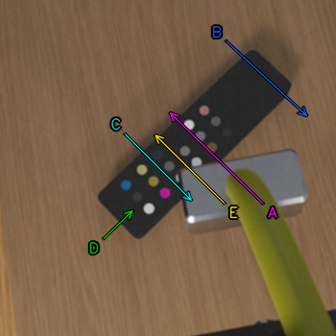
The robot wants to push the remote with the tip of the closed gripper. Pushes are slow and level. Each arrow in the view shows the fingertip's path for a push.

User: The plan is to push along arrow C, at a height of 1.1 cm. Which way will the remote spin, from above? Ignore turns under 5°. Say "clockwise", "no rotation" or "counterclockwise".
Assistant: counterclockwise
